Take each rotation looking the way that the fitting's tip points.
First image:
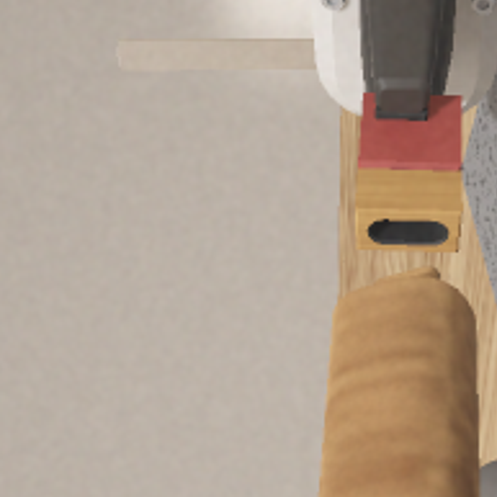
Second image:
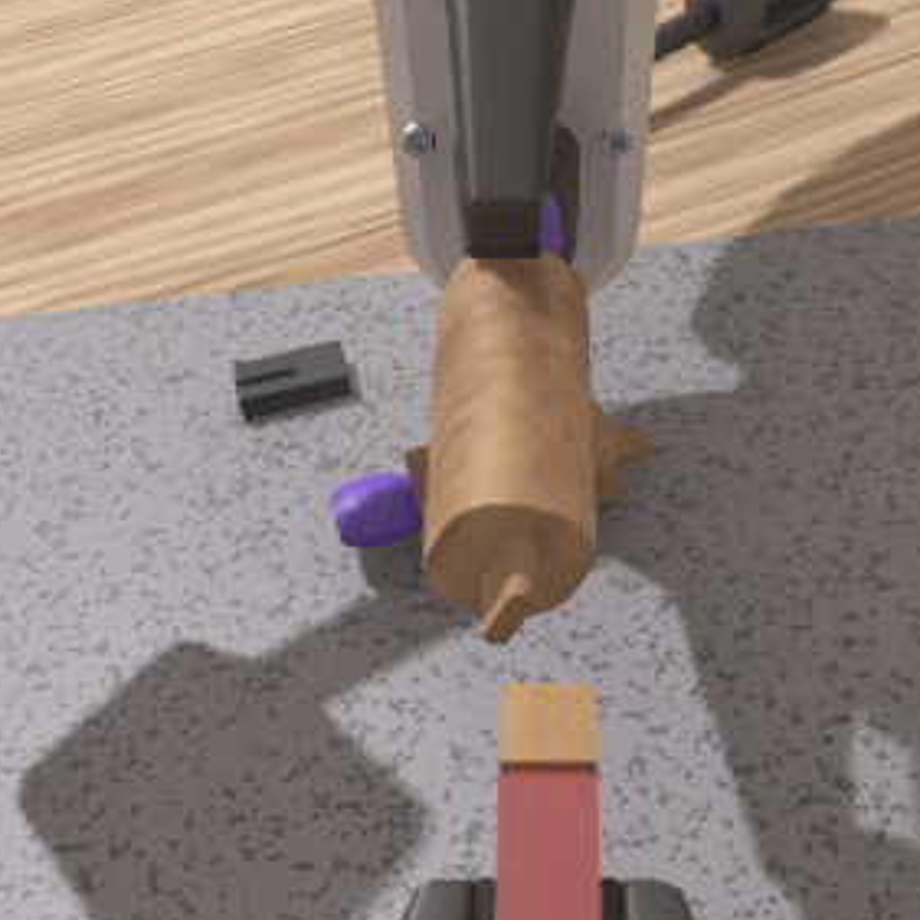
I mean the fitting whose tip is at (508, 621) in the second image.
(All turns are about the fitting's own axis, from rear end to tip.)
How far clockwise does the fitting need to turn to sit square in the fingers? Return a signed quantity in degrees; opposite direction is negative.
+25
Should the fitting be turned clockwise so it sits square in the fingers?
yes
